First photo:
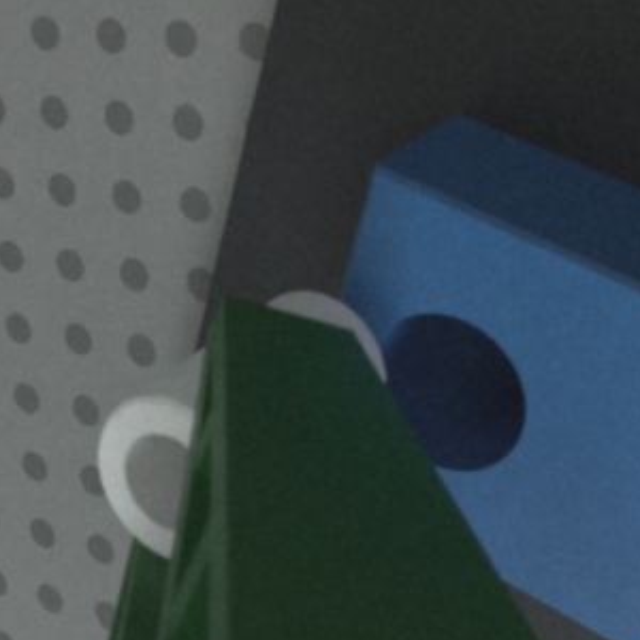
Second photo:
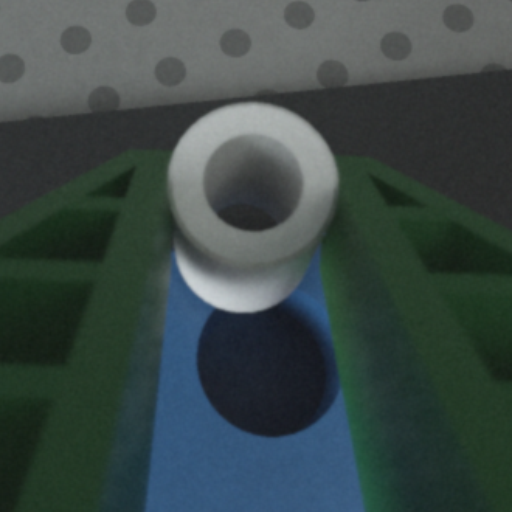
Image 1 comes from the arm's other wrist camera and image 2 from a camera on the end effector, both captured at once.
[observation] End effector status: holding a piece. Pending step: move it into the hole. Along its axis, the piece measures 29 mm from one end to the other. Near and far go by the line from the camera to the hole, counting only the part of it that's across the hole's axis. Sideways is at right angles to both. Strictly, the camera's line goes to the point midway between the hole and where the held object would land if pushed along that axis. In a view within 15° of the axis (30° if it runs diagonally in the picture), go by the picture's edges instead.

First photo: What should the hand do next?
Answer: Move the piece 11.5 mm down in the image and 7.8 mm closer to the camera. Then slide it straight in.
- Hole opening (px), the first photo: (445, 393)
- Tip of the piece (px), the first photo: (316, 363)
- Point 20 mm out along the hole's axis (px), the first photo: (362, 475)
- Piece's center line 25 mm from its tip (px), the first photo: (192, 463)
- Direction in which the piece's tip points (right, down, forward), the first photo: [0.52, -0.23, 0.82]
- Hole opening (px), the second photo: (270, 358)
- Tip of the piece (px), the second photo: (242, 242)
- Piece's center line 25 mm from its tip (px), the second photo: (251, 192)
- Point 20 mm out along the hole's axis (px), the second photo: (281, 339)
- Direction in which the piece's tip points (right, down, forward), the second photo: [0.01, 0.37, 0.93]
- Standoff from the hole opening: 3.9 mm
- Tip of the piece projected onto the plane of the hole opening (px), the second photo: (241, 249)
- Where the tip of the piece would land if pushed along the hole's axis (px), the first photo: (332, 350)
